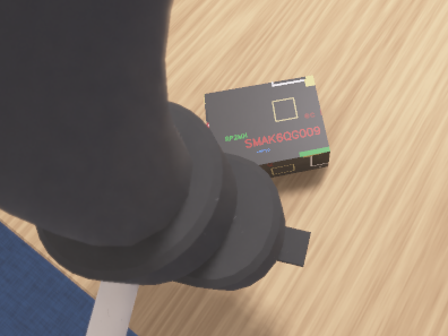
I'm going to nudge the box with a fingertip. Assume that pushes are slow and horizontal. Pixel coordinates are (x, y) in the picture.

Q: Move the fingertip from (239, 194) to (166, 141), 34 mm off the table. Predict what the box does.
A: It slides, and turns clockwise by about 20° (seen from above).
